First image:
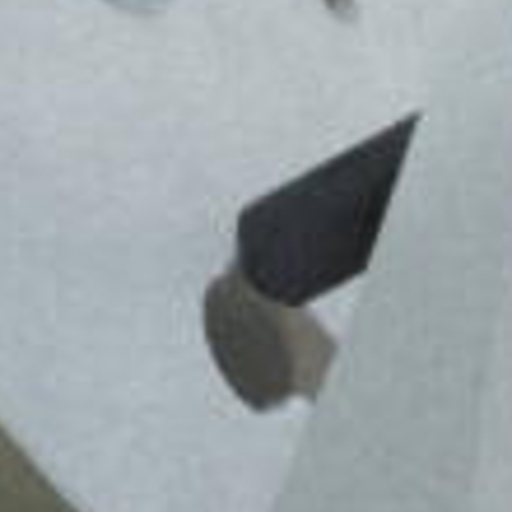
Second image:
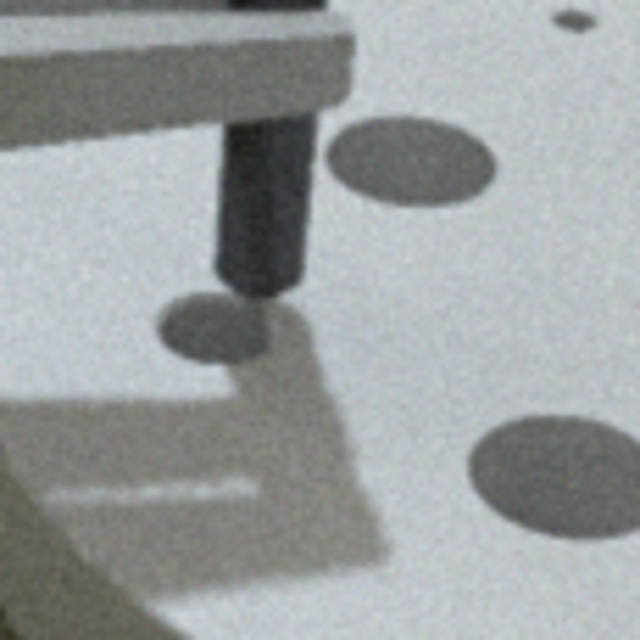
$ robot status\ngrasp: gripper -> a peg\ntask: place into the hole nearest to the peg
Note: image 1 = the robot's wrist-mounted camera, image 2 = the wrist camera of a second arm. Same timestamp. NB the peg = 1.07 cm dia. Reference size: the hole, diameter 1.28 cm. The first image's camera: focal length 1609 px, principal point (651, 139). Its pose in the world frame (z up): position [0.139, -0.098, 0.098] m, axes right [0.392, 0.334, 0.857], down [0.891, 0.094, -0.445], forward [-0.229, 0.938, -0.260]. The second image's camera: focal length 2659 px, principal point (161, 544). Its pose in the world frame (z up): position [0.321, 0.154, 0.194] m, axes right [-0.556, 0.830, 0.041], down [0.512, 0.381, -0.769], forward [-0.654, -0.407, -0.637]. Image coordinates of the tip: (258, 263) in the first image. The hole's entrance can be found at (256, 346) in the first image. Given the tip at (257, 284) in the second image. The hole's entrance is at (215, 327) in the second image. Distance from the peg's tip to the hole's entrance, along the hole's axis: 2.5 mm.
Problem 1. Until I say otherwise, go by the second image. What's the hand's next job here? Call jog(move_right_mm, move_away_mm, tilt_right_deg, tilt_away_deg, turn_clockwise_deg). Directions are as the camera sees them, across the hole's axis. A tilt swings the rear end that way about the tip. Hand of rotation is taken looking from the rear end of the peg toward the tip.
jog(-4.5, -5.6, 0, 0, 0)
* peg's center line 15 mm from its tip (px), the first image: (392, 192)
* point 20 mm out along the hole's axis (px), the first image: (438, 251)
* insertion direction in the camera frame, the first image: [-0.86, 0.44, 0.26]
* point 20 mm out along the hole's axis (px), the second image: (225, 175)
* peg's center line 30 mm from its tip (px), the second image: (275, 49)
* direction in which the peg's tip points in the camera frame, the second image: [-0.04, 0.77, 0.64]
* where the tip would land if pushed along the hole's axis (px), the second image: (256, 302)
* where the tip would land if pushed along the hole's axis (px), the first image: (237, 275)
